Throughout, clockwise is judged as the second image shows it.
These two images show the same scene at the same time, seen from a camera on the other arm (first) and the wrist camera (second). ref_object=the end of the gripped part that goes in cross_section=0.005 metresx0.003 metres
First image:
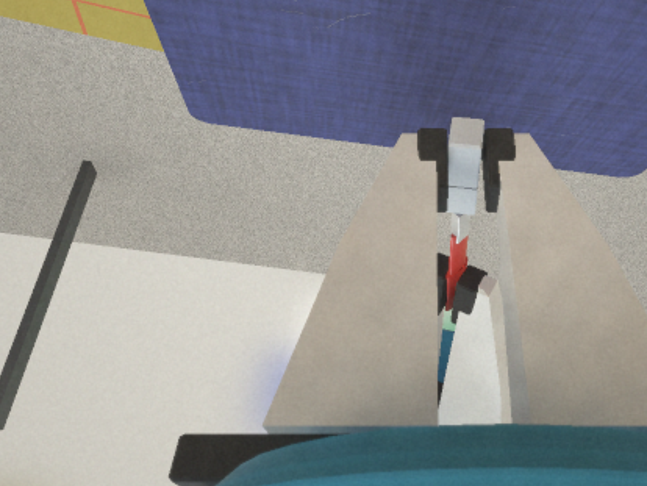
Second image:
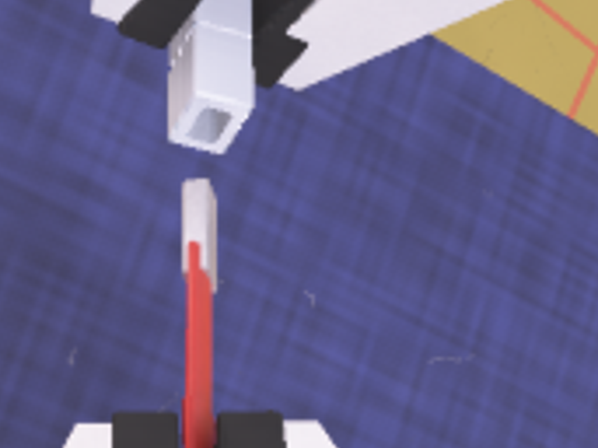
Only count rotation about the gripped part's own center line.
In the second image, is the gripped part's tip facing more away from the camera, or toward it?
Away
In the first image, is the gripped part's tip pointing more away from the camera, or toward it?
Toward
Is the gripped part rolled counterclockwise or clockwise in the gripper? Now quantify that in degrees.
17° counterclockwise
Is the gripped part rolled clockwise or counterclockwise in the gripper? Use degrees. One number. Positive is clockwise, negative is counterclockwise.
-17
